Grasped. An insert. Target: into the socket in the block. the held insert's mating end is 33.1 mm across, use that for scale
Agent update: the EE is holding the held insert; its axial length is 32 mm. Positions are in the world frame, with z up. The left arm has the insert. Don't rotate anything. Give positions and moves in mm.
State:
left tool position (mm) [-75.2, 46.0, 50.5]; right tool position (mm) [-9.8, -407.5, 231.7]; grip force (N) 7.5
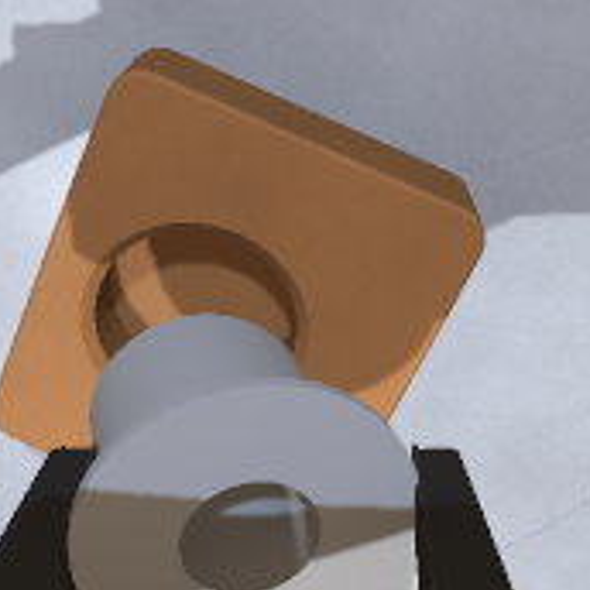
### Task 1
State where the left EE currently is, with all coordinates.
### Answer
[-75.2, 46.0, 50.5]
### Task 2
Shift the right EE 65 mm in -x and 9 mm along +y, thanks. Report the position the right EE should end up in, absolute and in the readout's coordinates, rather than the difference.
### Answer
[-74.8, -398.5, 231.7]
